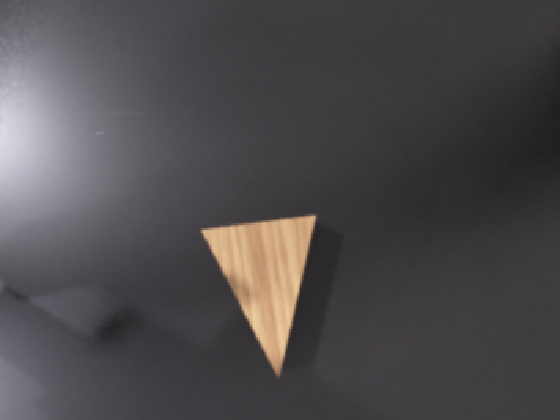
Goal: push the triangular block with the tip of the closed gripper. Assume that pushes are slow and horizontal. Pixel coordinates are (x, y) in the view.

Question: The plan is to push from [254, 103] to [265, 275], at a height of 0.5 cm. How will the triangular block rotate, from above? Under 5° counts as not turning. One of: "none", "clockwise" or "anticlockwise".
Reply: none
